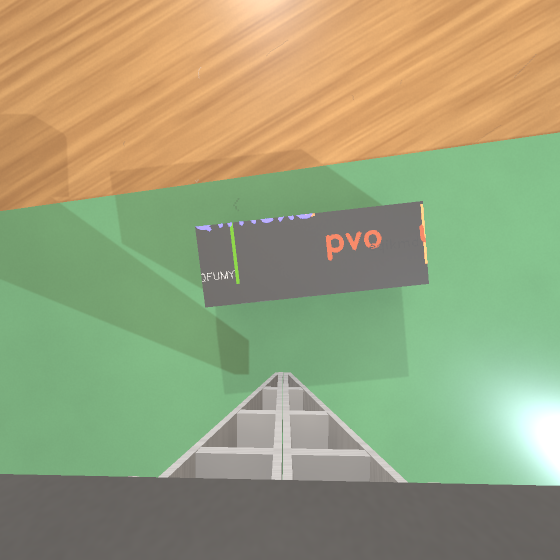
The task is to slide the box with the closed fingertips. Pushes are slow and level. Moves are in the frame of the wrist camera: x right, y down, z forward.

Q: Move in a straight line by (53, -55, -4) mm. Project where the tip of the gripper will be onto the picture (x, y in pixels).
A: (423, 249)

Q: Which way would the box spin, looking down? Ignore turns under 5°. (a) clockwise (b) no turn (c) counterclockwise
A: c

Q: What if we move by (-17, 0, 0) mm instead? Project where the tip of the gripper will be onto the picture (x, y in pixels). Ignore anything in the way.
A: (238, 390)

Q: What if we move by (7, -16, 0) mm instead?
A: (302, 348)

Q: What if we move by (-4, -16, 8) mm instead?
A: (273, 345)

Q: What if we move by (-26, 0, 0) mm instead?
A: (216, 391)
